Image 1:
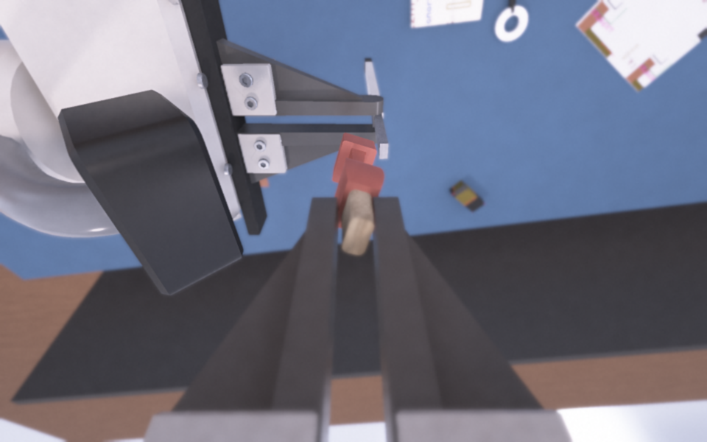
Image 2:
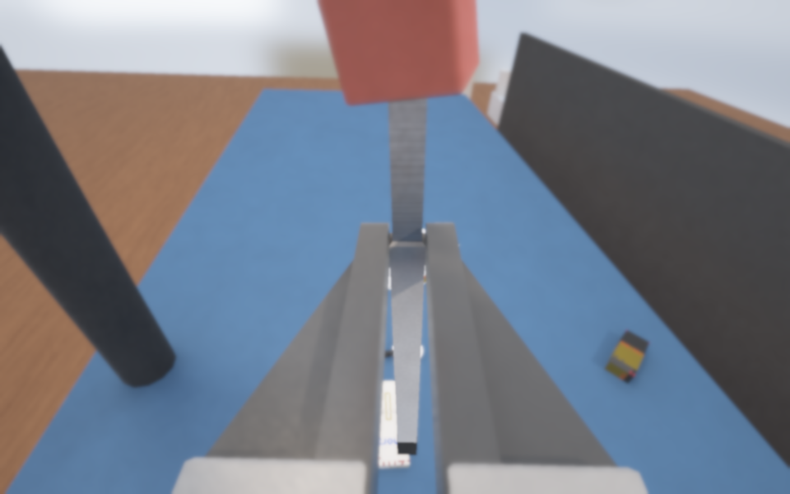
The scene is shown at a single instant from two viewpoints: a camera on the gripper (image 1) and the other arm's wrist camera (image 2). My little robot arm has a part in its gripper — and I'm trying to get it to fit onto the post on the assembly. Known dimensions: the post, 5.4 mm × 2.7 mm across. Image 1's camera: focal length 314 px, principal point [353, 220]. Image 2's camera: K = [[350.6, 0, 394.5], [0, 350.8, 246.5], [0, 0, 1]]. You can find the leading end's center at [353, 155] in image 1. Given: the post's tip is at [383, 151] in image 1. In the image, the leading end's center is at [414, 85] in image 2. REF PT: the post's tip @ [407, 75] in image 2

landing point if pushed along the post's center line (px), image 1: [353, 153]
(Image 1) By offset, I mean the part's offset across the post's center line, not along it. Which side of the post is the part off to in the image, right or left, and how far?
Left, 9.8 mm
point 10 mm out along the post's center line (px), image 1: [386, 166]
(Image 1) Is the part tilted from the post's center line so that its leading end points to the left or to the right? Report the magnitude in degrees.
left, 2 degrees
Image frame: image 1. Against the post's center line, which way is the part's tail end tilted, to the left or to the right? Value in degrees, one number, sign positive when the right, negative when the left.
+2
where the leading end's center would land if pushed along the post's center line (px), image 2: [414, 98]
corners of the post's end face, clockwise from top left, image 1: [380, 143], [388, 143], [387, 158], [379, 158]
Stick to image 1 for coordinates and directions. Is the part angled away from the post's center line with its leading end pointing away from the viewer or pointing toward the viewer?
away
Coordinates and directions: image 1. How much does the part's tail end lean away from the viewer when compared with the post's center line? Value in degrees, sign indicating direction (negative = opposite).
-10
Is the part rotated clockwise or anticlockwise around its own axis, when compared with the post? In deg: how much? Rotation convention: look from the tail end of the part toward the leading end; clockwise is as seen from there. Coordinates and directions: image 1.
clockwise, 18 degrees
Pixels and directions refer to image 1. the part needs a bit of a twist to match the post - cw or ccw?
ccw
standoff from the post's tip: 1.4 mm
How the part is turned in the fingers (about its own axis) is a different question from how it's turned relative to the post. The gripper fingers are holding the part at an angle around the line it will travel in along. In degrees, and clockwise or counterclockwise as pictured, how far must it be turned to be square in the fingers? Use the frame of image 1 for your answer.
18 degrees, counterclockwise
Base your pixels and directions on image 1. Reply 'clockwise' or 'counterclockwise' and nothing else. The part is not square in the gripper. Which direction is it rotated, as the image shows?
clockwise
